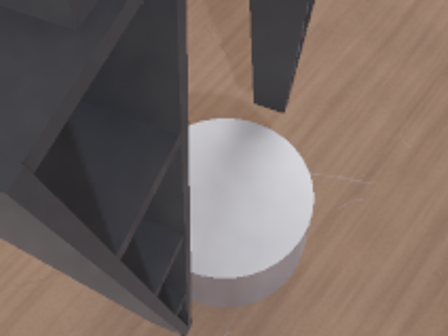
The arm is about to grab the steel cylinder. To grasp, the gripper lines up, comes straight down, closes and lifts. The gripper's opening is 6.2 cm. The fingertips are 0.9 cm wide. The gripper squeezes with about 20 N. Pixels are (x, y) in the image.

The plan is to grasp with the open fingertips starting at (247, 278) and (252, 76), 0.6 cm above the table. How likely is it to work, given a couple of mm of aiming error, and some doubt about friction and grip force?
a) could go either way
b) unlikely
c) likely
b
